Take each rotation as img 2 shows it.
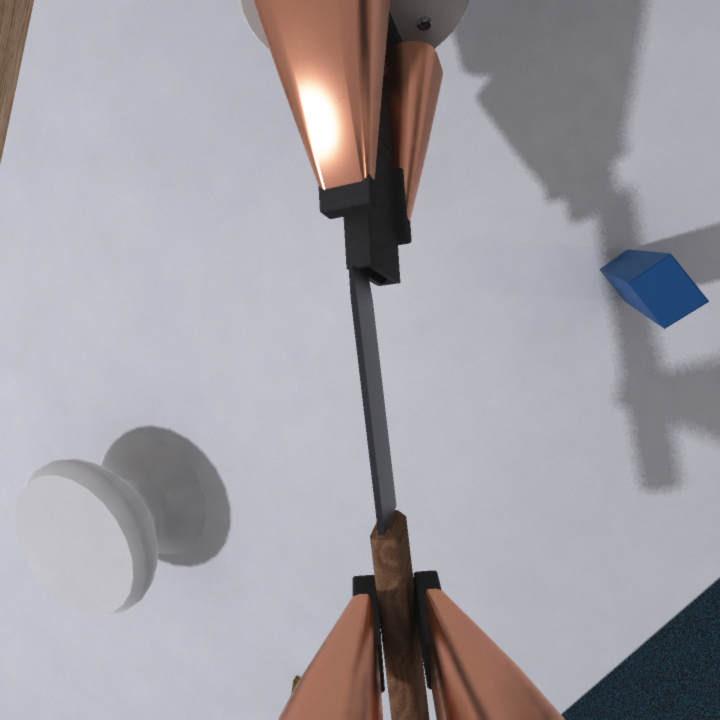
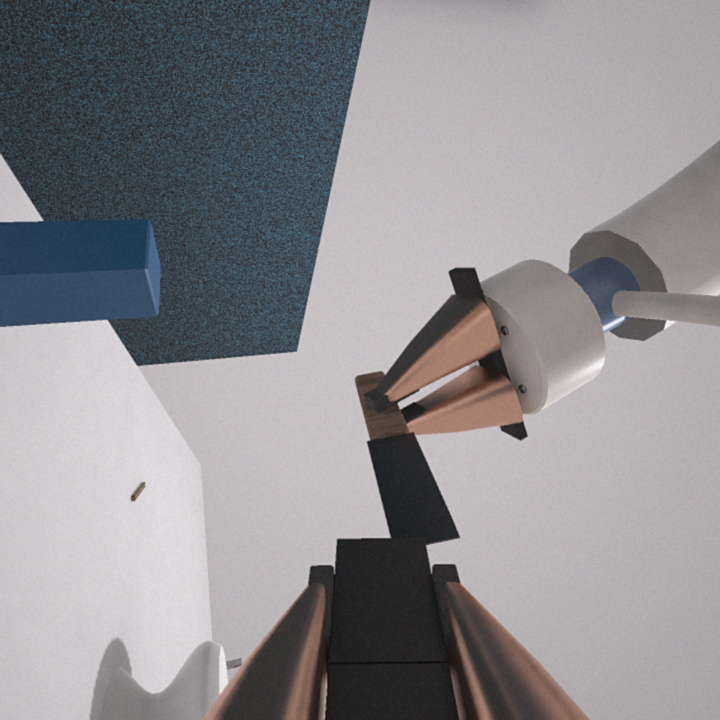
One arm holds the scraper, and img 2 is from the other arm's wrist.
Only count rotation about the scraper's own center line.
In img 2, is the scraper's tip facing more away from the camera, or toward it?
toward
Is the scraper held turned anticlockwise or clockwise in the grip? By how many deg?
clockwise, 12 degrees
